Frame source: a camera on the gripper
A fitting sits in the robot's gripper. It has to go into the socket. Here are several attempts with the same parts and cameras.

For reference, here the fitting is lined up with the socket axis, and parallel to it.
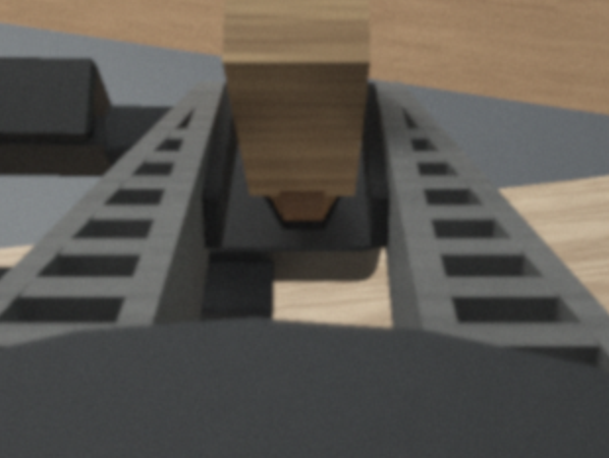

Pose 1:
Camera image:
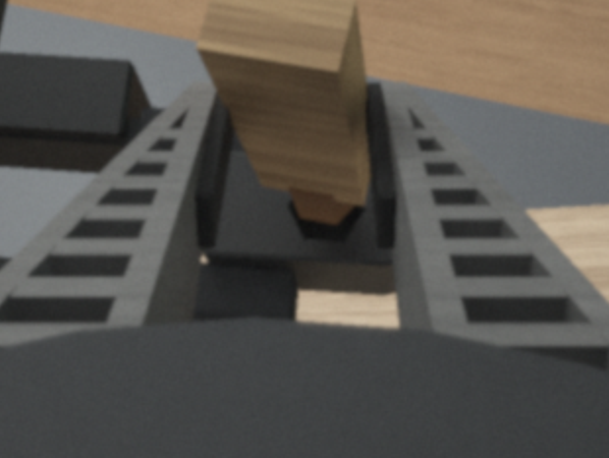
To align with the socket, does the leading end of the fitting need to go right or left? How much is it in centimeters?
0.05 cm left
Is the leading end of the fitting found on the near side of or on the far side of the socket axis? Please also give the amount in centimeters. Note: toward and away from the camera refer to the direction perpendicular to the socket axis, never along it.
0.15 cm to the far side
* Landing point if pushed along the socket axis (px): (328, 200)
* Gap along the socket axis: 0.22 cm

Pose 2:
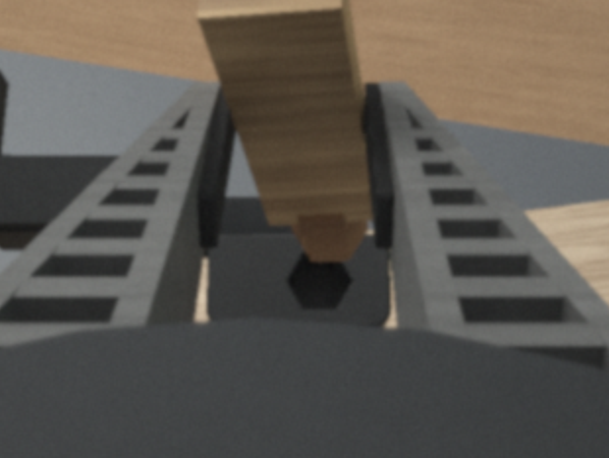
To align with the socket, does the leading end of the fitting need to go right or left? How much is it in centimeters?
0.20 cm left
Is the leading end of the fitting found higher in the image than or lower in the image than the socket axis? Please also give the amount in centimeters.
0.02 cm lower
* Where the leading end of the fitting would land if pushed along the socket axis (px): (328, 281)
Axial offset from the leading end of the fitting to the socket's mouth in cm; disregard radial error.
Hard to tell when looking along the axis: probably 2.10 to 4.40 cm. A side view would settle it.

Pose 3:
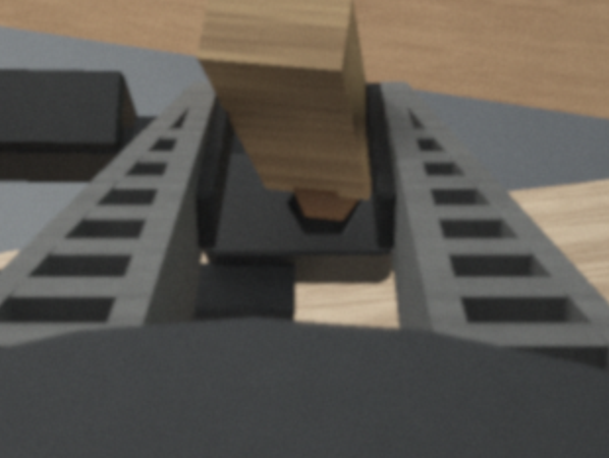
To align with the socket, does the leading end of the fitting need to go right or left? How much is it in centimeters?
0.12 cm left
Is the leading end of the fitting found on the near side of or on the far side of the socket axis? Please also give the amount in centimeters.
0.11 cm to the near side
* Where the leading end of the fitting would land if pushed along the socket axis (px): (329, 209)
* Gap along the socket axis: 1.08 cm

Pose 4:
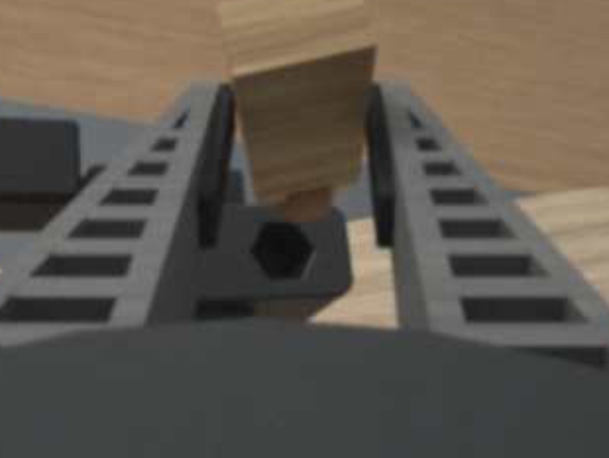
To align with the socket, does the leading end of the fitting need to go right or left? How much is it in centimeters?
0.54 cm right
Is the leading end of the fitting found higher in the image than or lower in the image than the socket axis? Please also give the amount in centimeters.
0.18 cm higher
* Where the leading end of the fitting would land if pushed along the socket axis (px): (259, 240)
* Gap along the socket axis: 2.92 cm

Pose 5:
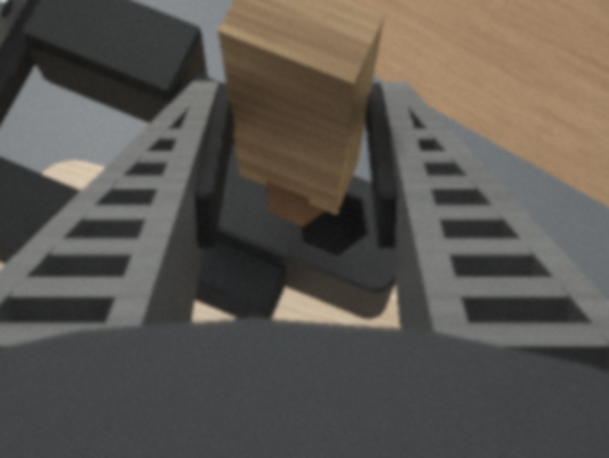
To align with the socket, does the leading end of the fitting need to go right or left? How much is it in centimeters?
0.67 cm right
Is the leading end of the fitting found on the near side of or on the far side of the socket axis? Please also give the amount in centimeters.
0.16 cm to the far side
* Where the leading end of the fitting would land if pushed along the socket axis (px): (299, 212)
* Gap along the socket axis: 1.01 cm

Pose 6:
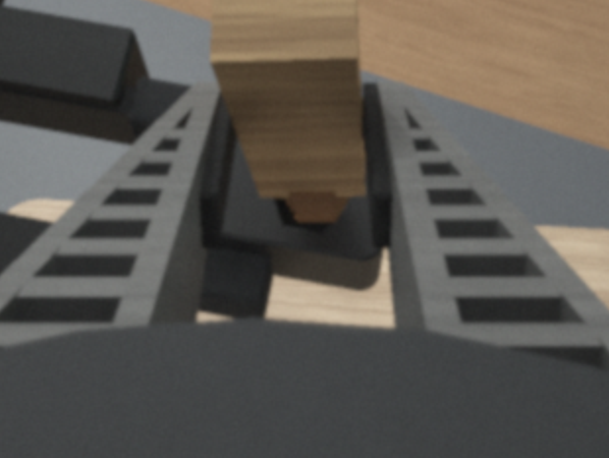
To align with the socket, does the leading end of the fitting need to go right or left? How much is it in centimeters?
0.17 cm left
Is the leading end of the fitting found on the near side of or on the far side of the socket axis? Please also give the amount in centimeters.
0.07 cm to the near side
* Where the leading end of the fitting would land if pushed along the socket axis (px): (318, 200)
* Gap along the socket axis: 0.19 cm

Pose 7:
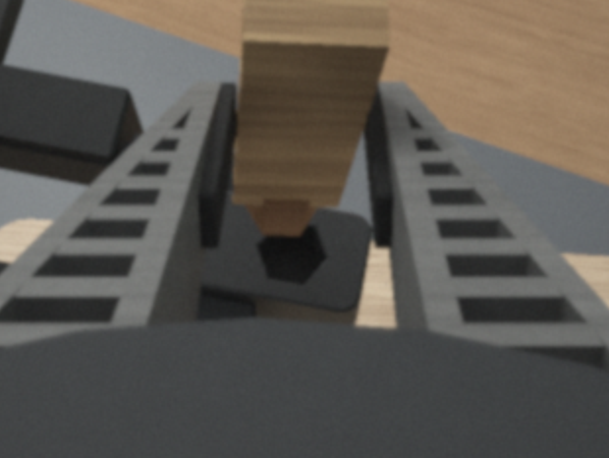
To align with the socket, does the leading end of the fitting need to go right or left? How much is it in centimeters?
0.18 cm right
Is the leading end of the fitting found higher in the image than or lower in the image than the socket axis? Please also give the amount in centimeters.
0.25 cm higher
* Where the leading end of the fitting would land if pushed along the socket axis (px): (283, 240)
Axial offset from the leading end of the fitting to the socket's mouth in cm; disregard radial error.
Hard to tell when looking along the axis: probably 0.40 to 2.60 cm. A side view would settle it.
